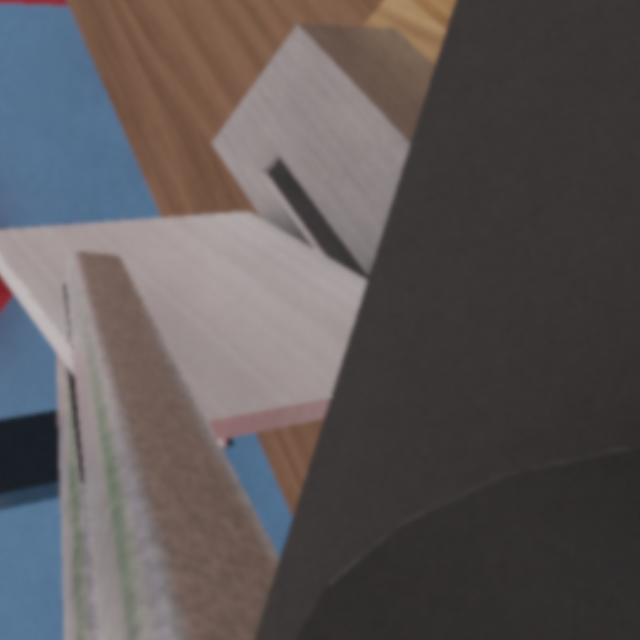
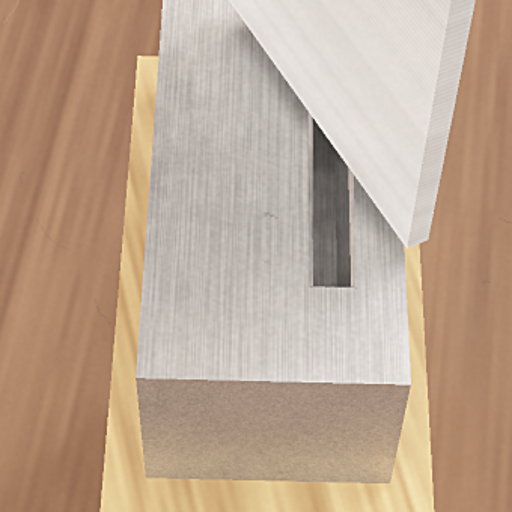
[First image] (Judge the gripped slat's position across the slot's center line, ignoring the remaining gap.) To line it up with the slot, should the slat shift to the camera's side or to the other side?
the other side
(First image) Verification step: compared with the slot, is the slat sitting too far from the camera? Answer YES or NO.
NO
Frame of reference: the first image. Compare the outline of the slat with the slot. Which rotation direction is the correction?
Clockwise
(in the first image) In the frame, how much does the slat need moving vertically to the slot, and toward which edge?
1 mm, toward the top edge
